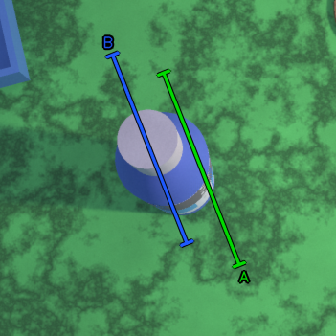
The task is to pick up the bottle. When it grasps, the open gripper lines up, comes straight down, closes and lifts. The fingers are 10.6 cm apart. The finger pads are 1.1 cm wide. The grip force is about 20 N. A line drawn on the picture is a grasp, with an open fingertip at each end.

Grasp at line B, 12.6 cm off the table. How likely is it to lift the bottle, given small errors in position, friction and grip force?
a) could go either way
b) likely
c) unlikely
b
